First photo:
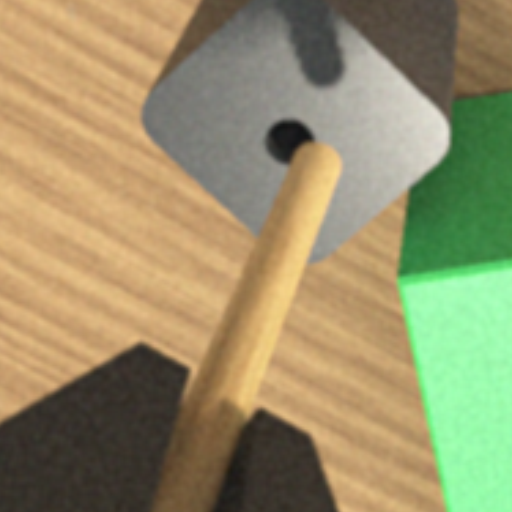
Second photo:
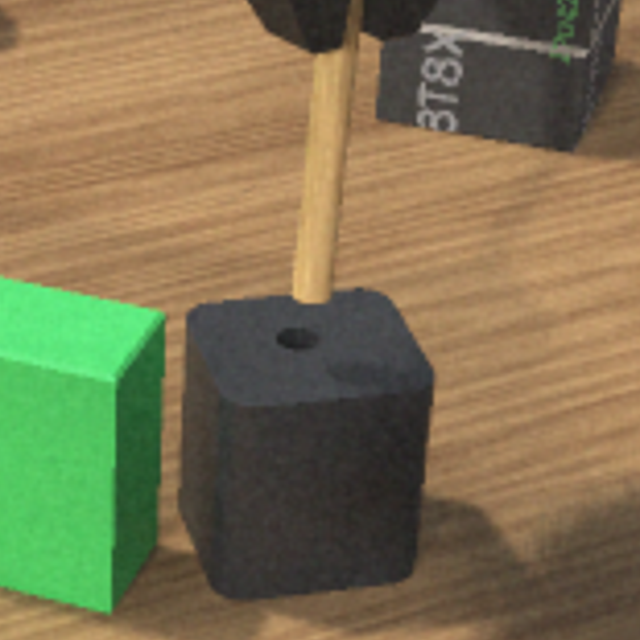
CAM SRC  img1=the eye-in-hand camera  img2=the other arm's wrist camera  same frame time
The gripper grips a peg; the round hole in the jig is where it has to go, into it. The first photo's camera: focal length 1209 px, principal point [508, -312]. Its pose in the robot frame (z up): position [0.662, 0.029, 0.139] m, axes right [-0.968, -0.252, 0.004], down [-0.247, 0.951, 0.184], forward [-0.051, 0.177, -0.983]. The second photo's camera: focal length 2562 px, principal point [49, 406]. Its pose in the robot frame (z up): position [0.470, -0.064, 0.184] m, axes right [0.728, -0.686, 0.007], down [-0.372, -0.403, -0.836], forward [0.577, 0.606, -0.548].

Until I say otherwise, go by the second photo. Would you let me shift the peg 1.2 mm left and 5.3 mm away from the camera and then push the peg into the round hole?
Not yet. Swing the peg's tail end 5 degrees towards the camera, pivoting on its tip. Then make that move, and slide it straight in.
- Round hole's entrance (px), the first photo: [289, 142]
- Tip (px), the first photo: [317, 162]
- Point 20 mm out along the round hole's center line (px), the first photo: [248, 272]
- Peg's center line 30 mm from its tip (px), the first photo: [213, 414]
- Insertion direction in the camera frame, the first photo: [0.00, -0.18, 0.98]
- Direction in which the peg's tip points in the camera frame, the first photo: [0.09, -0.20, 0.98]
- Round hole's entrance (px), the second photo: [298, 338]
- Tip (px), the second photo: [311, 296]
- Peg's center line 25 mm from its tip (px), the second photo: [333, 89]
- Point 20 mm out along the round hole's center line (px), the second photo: [308, 187]
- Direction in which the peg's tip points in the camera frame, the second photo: [-0.04, 0.88, 0.48]
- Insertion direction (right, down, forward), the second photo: [-0.01, 0.84, 0.55]
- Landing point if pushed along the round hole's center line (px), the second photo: [306, 363]
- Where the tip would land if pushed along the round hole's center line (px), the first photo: [331, 111]
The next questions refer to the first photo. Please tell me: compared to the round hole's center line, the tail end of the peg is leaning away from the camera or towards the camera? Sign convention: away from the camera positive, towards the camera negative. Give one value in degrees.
2
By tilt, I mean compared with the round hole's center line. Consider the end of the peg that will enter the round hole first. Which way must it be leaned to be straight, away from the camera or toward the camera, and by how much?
Away from the camera, 2°
